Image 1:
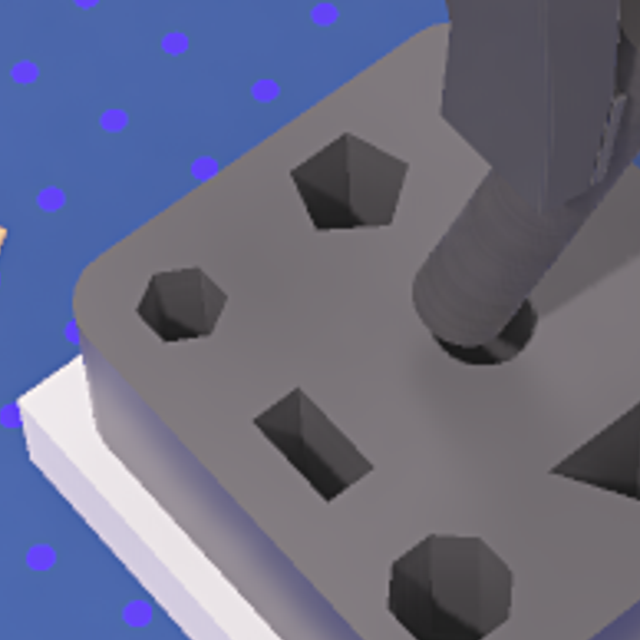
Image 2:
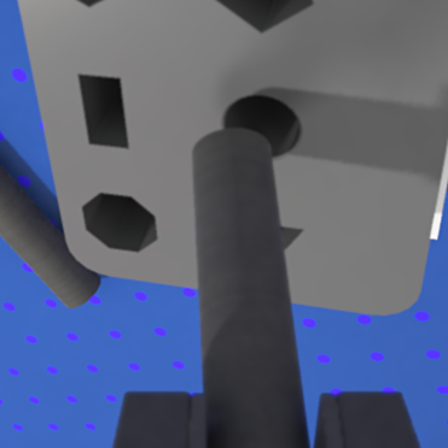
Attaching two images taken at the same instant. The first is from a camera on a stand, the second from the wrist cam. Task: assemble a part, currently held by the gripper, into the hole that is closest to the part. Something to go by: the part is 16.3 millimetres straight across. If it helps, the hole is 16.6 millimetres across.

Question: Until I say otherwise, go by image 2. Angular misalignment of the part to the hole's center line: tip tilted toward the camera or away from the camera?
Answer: toward

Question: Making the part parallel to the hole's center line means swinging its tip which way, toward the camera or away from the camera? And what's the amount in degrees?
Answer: away, 10.3°

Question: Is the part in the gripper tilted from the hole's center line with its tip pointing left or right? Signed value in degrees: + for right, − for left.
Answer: -17.9
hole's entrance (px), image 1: [482, 319]
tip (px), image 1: [460, 300]
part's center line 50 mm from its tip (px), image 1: [578, 140]
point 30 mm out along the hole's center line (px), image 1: [483, 219]
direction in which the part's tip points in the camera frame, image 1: [-0.33, 0.46, 0.83]
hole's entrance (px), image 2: [261, 128]
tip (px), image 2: [231, 153]
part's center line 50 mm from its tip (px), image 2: [253, 394]
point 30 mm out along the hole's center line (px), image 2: [233, 224]
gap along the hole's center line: 10.1 mm
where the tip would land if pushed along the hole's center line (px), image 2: [240, 125]
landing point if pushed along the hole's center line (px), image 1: [460, 332]

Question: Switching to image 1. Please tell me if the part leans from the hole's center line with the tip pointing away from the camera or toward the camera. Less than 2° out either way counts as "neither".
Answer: neither
